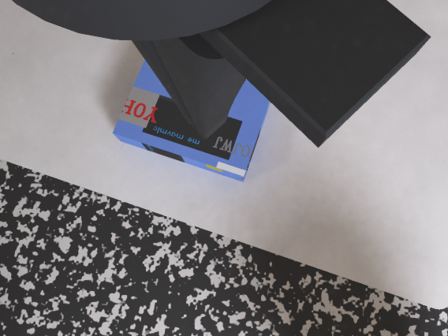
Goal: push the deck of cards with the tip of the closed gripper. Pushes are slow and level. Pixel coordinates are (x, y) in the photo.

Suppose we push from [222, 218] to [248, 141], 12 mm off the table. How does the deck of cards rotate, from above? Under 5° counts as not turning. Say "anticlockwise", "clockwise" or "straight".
anticlockwise
